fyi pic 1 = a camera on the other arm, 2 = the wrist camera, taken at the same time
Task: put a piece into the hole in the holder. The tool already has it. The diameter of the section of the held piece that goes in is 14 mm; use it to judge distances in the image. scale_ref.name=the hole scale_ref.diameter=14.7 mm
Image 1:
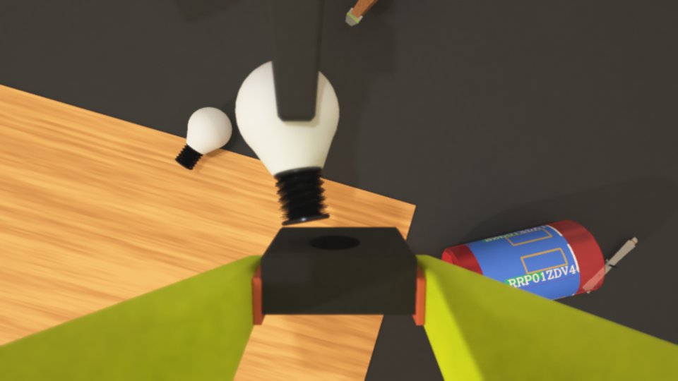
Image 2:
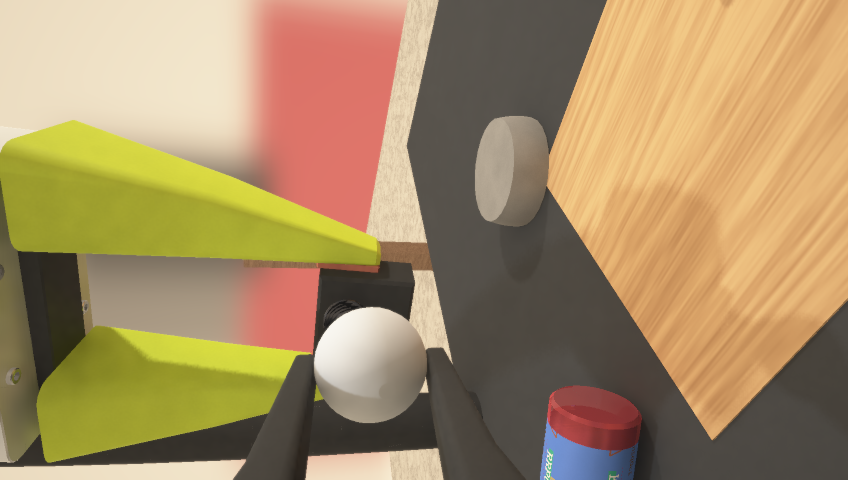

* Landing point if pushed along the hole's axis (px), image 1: (306, 244)
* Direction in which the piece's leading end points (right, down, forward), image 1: [0.17, 0.98, -0.10]

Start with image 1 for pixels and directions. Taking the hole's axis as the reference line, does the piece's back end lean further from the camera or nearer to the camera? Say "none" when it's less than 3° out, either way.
Further

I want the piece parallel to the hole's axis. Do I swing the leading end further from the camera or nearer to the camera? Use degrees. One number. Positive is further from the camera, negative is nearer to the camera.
+14
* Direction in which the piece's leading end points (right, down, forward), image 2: [-0.36, -0.23, 0.91]
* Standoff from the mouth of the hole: 6.2 mm
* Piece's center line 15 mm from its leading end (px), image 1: (297, 168)
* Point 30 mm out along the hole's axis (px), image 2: (346, 389)

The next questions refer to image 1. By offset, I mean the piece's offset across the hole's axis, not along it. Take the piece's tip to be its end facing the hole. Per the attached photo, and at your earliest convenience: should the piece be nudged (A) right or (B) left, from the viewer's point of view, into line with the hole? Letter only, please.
A

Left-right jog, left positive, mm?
-7.8 mm
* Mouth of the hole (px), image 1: (334, 242)
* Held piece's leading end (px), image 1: (306, 222)
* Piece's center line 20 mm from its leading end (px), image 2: (360, 345)
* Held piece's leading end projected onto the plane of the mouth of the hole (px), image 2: (345, 309)

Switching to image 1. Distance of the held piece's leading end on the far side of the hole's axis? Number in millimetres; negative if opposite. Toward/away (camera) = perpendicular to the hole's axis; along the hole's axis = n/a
-1.4

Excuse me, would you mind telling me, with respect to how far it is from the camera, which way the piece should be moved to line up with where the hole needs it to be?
Farther from the camera
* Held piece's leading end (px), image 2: (344, 319)
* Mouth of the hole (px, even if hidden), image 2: (348, 330)
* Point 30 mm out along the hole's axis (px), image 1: (334, 134)

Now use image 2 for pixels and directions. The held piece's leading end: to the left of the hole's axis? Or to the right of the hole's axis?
Left

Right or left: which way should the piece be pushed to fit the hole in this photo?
It should be pushed to the right.

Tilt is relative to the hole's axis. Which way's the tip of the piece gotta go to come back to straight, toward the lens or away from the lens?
Toward

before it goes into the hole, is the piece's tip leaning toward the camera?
no
